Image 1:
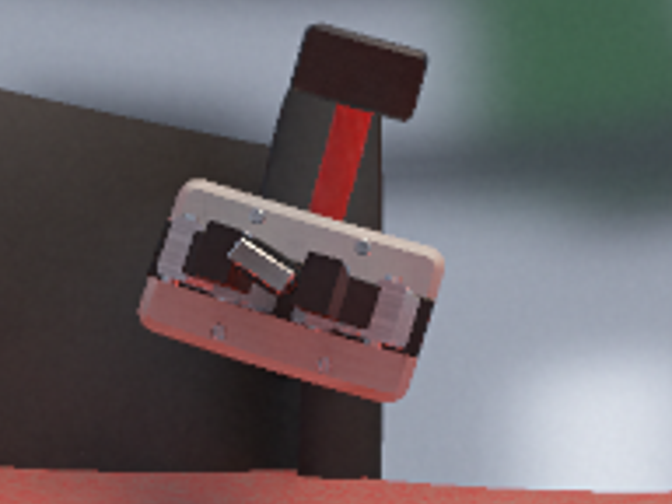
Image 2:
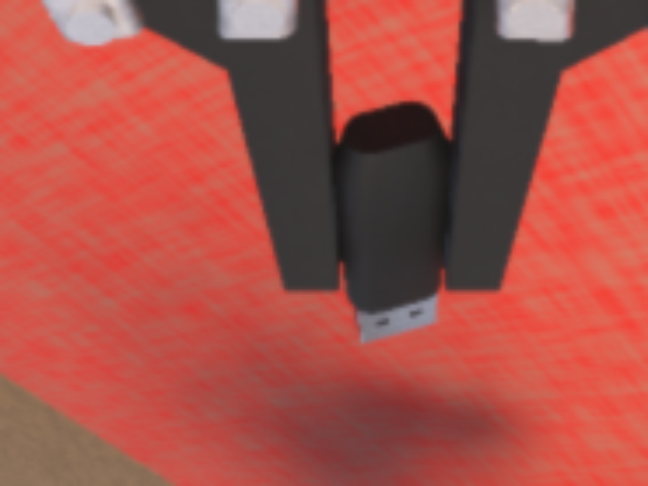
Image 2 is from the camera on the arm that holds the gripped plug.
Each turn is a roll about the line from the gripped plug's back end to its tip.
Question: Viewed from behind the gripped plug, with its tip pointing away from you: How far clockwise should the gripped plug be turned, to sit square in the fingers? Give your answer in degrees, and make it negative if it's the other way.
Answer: 17
